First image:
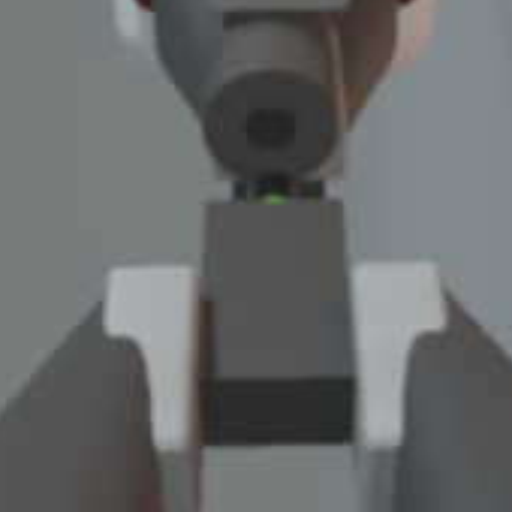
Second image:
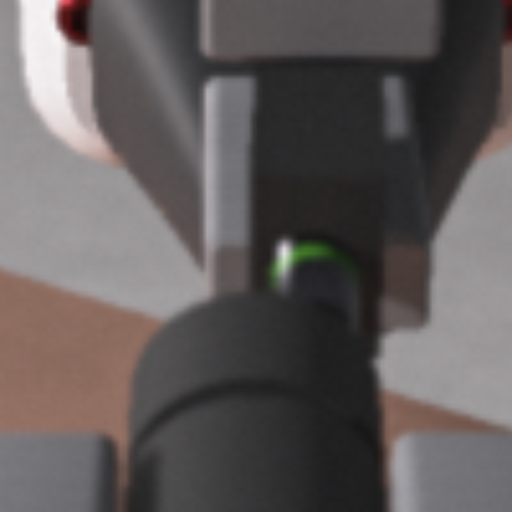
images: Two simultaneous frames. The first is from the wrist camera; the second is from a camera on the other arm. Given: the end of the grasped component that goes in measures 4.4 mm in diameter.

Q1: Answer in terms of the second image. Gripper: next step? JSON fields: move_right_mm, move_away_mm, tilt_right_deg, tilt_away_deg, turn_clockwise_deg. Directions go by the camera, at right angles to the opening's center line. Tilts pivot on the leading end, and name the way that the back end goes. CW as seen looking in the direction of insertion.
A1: {"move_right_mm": -2.9, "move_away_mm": -0.2, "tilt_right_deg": -2, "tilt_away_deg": 0, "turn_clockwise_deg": 0}
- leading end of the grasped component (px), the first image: (273, 190)
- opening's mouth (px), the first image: (270, 128)
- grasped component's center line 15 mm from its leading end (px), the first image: (275, 303)
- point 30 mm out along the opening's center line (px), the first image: (274, 349)
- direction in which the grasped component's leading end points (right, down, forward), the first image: [-0.01, -0.58, 0.82]
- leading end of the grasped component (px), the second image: (313, 334)
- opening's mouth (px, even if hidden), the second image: (256, 395)
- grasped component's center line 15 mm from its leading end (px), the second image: (318, 180)
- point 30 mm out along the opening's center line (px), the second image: (256, 94)
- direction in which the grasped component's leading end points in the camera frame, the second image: [-0.04, 0.53, -0.85]
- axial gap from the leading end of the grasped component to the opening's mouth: 5.5 mm
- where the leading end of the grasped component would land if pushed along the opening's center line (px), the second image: (315, 398)
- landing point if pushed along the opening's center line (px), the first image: (273, 155)
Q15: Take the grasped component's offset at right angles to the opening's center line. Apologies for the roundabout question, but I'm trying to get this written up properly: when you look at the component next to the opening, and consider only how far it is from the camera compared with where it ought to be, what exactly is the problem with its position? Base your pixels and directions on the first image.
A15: It's too far from the camera
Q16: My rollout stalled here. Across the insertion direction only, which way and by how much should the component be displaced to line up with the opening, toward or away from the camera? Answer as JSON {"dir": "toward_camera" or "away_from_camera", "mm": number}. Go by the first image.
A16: {"dir": "toward_camera", "mm": 2.9}
